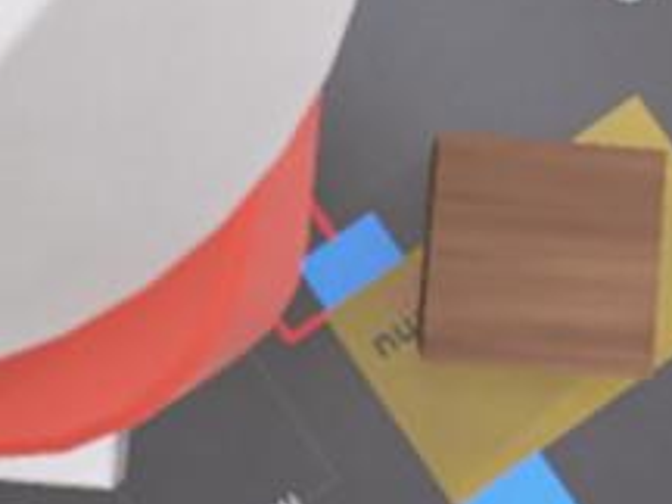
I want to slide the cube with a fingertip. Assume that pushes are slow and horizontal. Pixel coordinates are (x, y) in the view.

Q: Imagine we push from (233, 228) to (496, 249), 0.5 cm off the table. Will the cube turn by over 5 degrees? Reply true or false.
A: false
